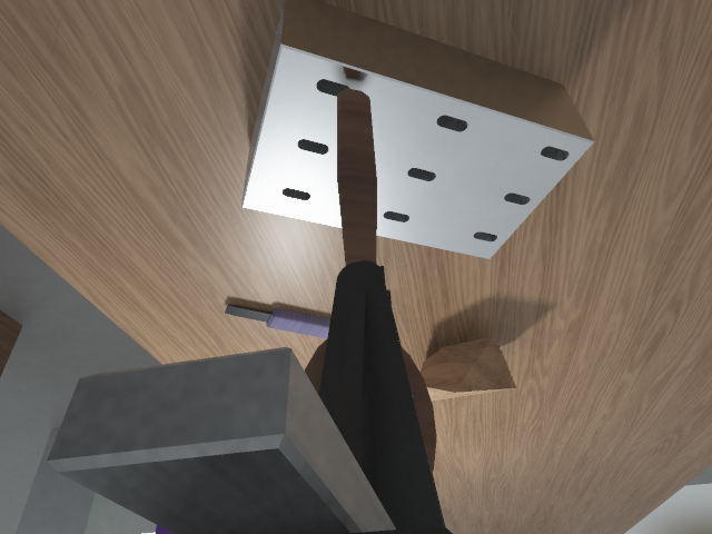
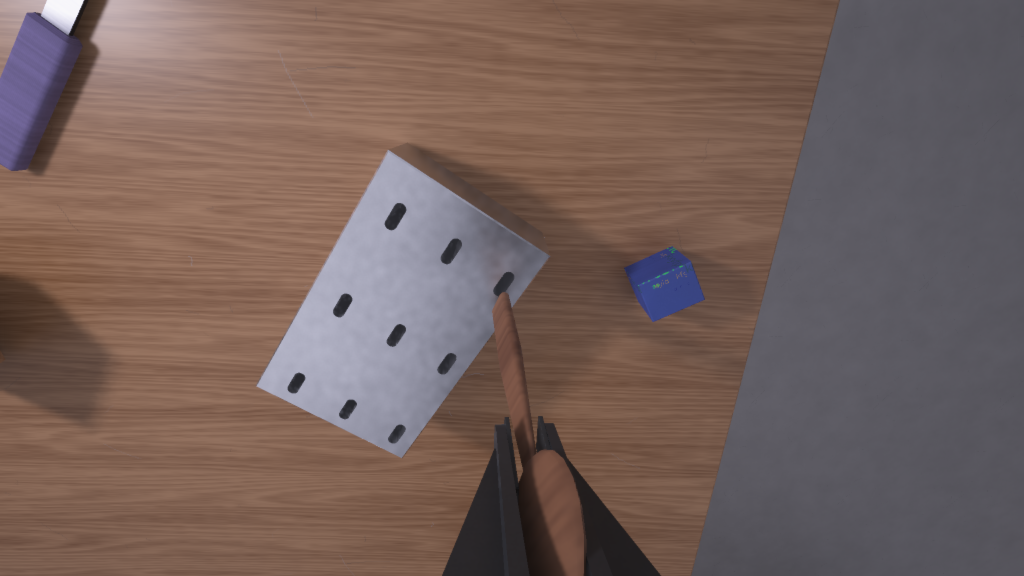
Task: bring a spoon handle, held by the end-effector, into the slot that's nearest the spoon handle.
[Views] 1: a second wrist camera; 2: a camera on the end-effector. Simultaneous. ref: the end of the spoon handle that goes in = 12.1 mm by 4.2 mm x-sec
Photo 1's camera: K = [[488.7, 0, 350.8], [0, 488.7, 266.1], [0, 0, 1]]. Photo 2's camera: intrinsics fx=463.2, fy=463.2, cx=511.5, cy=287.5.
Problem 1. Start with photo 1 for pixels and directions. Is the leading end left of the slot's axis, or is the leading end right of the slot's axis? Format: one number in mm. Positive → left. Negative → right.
-7.2
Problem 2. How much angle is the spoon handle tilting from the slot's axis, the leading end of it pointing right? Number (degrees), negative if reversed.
1
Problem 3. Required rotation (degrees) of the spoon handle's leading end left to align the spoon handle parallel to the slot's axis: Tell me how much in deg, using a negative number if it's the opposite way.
1
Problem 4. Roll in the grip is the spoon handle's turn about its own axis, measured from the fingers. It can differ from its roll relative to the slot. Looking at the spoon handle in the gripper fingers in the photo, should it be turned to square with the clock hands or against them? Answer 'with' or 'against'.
against
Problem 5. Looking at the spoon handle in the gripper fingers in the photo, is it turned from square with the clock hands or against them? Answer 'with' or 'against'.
with
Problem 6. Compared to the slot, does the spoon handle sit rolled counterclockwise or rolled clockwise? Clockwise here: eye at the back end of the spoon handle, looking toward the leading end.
Counterclockwise
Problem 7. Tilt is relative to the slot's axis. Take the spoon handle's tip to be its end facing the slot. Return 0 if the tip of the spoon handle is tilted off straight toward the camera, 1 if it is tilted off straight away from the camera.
1
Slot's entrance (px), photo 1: (333, 88)
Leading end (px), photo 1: (353, 92)
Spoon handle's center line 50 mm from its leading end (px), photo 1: (357, 176)
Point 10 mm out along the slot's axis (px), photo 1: (334, 104)
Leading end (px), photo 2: (499, 300)
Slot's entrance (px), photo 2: (503, 284)
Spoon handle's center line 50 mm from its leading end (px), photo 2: (509, 354)
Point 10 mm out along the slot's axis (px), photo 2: (503, 292)
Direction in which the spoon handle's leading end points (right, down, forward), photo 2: [-0.10, -0.36, 0.93]
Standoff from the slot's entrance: 2.8 mm
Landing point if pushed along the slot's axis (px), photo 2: (499, 298)
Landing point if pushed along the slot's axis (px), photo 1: (353, 88)
